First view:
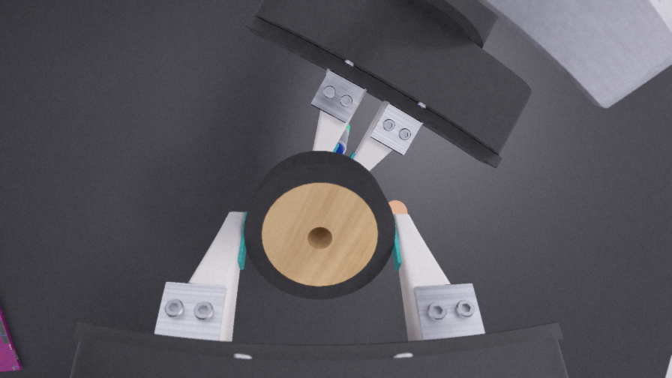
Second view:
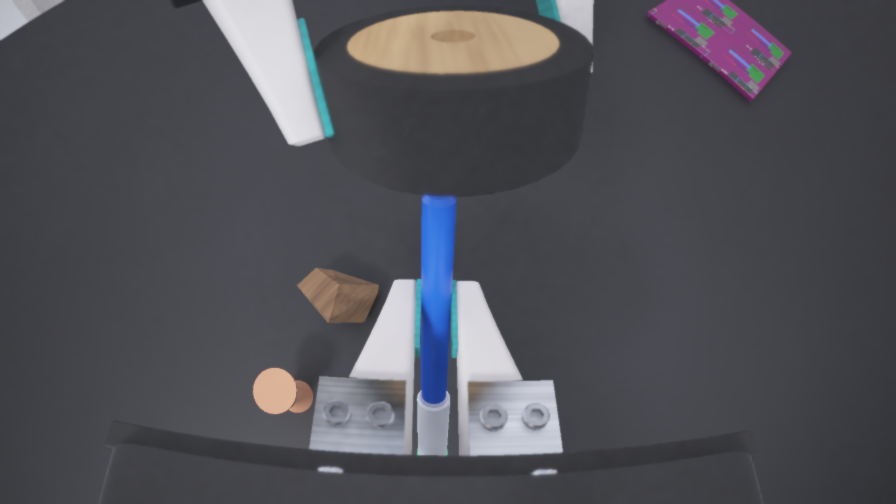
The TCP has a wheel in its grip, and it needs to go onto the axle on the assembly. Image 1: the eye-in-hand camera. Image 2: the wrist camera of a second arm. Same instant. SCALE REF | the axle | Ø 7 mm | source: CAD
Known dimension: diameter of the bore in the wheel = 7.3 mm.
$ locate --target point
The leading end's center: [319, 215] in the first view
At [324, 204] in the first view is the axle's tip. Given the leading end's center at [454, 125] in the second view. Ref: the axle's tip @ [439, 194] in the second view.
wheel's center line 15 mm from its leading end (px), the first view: [319, 235]
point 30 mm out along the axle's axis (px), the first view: [313, 252]
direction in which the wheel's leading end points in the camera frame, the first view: [-0.06, -0.34, 0.94]
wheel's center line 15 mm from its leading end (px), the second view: [453, 45]
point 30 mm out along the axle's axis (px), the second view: [444, 44]
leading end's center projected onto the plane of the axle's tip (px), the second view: [451, 204]
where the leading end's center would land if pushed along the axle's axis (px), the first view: [324, 193]

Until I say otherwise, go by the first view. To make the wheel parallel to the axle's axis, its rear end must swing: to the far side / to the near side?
far side

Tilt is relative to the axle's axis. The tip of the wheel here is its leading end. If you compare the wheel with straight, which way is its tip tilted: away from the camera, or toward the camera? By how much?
Away from the camera, 9 degrees

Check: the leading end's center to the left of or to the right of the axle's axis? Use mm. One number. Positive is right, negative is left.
-1

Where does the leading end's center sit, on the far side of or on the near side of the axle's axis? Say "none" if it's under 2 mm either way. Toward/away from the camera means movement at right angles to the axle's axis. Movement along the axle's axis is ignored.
near side

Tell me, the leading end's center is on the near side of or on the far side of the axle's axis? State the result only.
near side

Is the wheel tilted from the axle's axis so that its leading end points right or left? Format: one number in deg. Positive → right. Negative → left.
-6

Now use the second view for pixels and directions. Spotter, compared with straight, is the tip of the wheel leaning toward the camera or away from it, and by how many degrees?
Away from the camera, 11°

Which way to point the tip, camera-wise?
Toward the camera.
